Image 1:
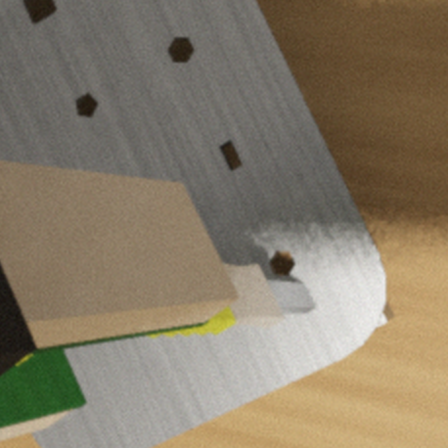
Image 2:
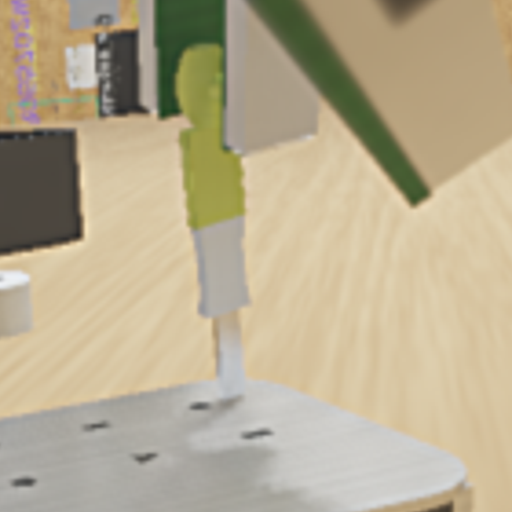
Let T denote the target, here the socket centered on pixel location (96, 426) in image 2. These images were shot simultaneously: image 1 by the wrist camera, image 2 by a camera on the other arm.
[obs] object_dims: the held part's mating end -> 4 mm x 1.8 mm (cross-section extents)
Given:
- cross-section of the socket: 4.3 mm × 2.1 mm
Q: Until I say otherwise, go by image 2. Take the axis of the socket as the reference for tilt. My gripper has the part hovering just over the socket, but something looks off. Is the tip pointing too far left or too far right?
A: Too far right.

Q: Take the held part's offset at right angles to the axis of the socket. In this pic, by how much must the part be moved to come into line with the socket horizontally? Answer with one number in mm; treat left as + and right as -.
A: +21.6 mm

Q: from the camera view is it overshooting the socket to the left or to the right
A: to the right

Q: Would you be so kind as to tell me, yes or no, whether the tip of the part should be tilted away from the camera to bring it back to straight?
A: No

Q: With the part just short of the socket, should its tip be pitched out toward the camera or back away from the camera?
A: Out toward the camera

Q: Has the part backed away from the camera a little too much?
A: Yes
